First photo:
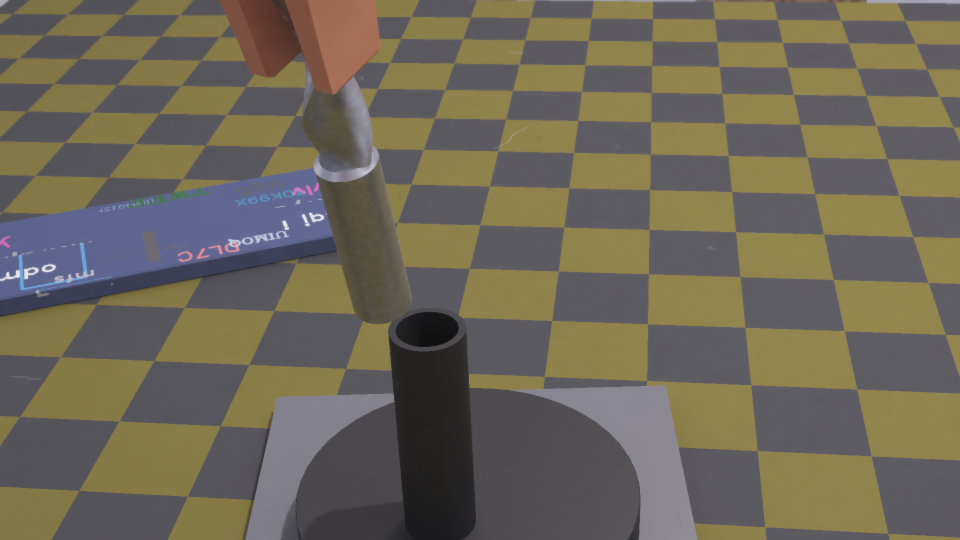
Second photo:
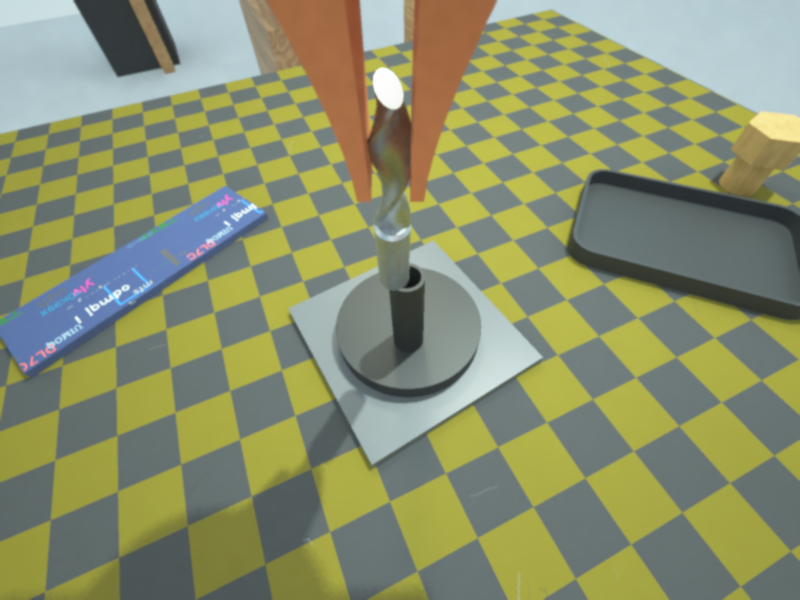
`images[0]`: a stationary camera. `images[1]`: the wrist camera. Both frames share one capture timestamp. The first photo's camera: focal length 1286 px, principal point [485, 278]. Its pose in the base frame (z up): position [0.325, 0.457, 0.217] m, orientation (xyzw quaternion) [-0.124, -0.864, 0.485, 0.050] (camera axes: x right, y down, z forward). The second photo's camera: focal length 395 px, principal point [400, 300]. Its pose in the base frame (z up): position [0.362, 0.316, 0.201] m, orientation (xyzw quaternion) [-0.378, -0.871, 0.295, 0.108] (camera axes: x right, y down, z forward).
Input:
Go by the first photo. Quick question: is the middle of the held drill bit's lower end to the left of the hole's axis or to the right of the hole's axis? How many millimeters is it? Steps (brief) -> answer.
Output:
Bottom at [383, 306], hole at [427, 329]
Gap along the axis ≈ 8.4 mm
Pushed straight in, it lands at [386, 341]
Its miss has a component of 41.2 px to the left
Scale that way ≈ 4.85 px/mm
Offset = 41.2 / 4.85 = 8.5 mm
=> 8.5 mm left
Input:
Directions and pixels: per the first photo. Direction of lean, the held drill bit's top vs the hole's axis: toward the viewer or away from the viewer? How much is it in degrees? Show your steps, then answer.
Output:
If it were straight, the held drill bit would be seen about 57° from end-on
It's seen about 46° from end-on
Its top leans 57 - 46 = 11° toward the viewer, so its bottom points away from the viewer
=> 11° toward
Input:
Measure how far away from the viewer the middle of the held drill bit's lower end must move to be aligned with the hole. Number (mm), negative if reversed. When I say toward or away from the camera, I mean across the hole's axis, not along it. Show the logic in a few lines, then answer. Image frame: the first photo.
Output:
The first photo: bottom at [383, 306], hole at [427, 329]
The second photo: bottom at [394, 278], hole at [406, 276]
Let g be the gap along the axis, d the offset away from the first photo's camera, and s the offset to the right in the first photo
s ≈ -8.5 mm
In the first photo it looks 5.1 mm out along the axis: 0.83 g + 0.55 d + 0.01 s = 5.1
In the second photo it looks -5.1 mm across the axis (right is positive): -0.58 d + 0.81 s = -5.1
Solving: g = 8.3 mm, d = -3.1 mm
=> 3.1
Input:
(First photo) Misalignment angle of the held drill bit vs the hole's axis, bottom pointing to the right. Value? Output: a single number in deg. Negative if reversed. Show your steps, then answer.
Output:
Bottom at [383, 306]
50 mm back along its center line: [332, 107]
If it were straight, that would be at [362, 75]
The difference has a component of 31.4 px to the left
At about 5.63 px/mm, that's 31.4 / 5.63 = 5.6 mm
Its top leans asin(5.6 / 50) = 6° that way, so its bottom points to the right
=> 6
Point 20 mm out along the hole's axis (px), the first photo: [421, 245]
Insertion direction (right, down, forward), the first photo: [0.03, 0.85, 0.52]
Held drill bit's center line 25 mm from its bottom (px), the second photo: [393, 246]
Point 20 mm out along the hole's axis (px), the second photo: [405, 244]
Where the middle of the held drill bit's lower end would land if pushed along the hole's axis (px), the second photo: [394, 290]
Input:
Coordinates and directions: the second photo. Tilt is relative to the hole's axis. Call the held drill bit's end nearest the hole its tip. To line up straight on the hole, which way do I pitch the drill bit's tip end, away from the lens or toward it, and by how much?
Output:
Toward the lens, 13°
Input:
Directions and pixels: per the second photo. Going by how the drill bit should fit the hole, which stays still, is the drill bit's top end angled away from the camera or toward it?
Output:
The top end is angled 13 degrees toward the camera.
